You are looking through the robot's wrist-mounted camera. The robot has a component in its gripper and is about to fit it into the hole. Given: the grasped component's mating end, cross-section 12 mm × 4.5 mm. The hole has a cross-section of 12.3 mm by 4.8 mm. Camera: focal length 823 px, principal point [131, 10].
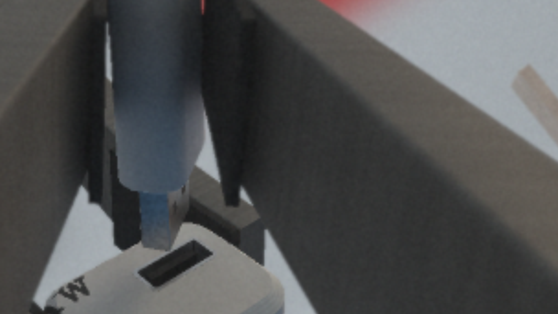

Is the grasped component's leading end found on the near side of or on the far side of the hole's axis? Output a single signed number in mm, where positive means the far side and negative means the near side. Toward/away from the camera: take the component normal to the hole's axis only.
0.4
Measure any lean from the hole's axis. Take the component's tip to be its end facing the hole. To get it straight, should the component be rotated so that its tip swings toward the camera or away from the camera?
Away from the camera
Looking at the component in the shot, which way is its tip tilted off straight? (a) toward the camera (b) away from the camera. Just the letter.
a
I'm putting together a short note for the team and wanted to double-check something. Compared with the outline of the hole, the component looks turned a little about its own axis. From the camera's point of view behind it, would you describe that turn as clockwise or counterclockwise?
Counterclockwise
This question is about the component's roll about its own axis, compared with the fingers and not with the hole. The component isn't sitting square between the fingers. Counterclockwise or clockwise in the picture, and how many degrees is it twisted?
Clockwise, 19°
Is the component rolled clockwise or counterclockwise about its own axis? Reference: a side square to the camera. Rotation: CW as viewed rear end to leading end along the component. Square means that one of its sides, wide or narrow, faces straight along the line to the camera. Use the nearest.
clockwise
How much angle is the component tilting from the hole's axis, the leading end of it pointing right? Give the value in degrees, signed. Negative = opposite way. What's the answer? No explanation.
2
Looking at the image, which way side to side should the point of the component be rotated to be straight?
Left
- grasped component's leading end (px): [166, 226]
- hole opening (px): [175, 263]
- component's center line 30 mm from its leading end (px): [158, 51]
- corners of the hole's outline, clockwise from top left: [136, 272], [193, 239], [214, 254], [155, 288]
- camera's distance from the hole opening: 13.7 cm
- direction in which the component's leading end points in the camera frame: [0.05, 0.93, 0.36]
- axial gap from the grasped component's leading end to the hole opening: 6.8 mm
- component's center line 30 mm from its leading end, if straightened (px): [164, 54]
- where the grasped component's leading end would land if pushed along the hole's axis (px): [166, 261]
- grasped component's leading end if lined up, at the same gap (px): [175, 228]
